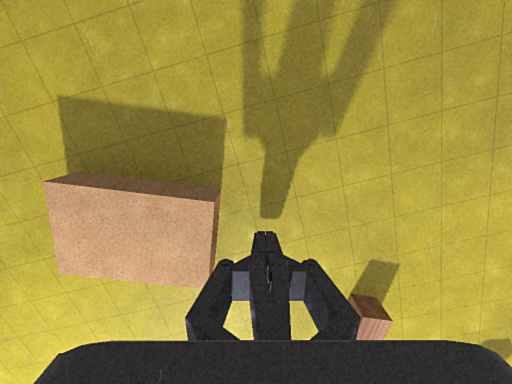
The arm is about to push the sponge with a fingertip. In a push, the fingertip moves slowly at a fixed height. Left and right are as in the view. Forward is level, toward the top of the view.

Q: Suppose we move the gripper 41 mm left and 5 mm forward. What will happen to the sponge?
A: It slides along with almost no turn.
